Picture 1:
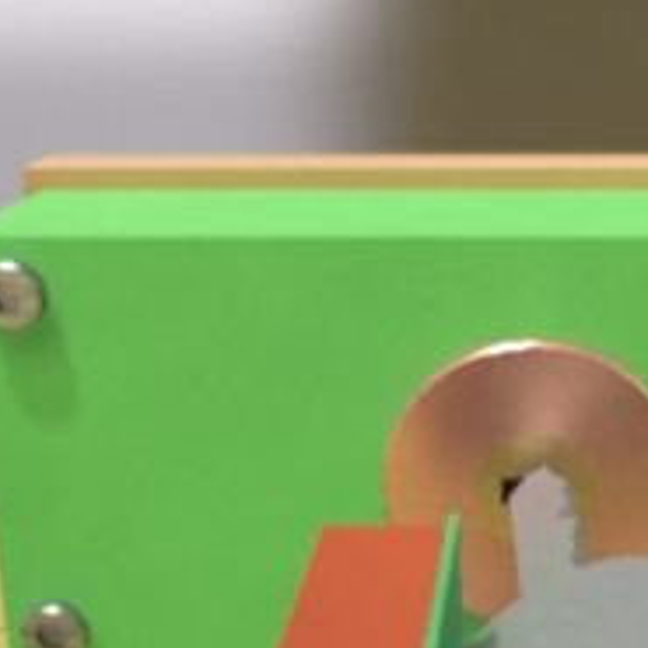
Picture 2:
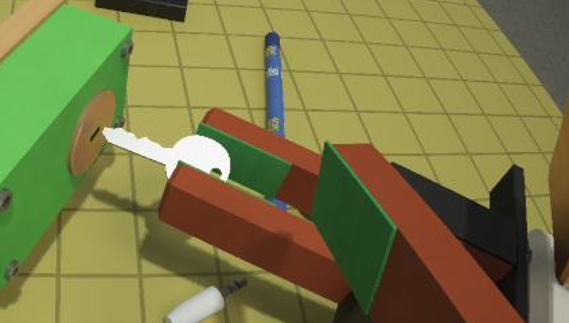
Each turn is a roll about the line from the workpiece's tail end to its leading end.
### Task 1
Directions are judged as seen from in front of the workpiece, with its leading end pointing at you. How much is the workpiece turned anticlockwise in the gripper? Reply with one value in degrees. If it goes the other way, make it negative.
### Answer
-27

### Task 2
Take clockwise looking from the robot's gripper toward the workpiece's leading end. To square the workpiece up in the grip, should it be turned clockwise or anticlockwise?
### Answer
clockwise

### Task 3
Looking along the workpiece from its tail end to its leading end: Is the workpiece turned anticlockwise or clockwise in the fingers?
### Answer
anticlockwise
